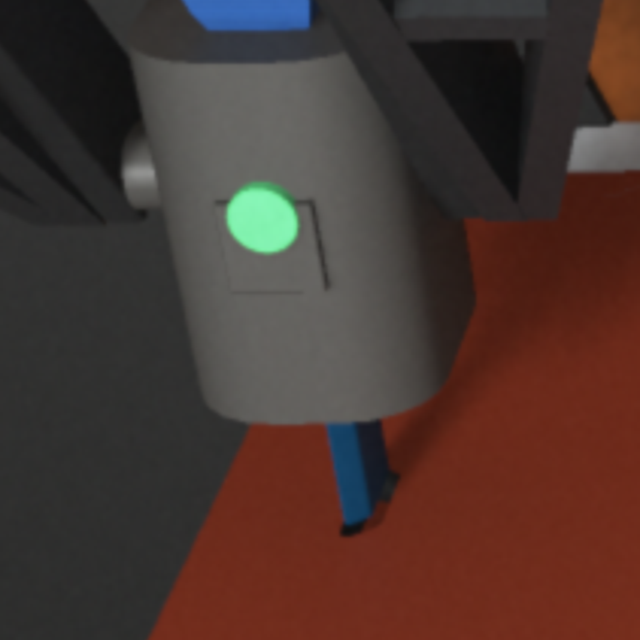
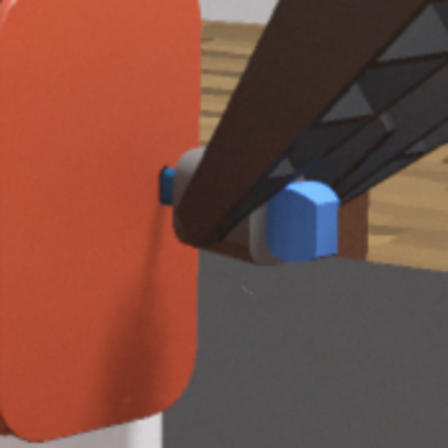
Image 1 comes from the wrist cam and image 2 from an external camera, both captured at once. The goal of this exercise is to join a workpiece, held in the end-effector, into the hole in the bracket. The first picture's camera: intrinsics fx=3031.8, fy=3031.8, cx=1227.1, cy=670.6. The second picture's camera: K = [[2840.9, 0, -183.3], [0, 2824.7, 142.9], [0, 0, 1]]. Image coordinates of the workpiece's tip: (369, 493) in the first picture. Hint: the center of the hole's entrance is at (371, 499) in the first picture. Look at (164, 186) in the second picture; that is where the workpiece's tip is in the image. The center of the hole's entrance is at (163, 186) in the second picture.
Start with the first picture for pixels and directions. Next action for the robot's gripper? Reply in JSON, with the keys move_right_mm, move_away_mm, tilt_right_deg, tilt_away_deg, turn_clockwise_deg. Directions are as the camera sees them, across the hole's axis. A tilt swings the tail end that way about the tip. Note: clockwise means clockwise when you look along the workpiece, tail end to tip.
{"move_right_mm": 0.0, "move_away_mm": 0.0, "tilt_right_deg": 0, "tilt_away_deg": 0, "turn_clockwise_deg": 0}
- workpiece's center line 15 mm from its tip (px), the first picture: (327, 256)
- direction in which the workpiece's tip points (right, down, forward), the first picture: [0.00, 0.83, 0.56]
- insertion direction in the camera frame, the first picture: [0.00, 0.83, 0.56]
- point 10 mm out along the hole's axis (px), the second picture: (199, 195)
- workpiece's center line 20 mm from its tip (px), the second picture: (238, 205)
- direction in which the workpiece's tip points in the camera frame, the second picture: [-0.56, -0.16, 0.81]
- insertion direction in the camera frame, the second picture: [-0.57, -0.16, 0.81]
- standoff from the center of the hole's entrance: 0.4 mm
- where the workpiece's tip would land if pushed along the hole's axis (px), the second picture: (163, 186)
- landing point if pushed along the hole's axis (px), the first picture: (370, 499)
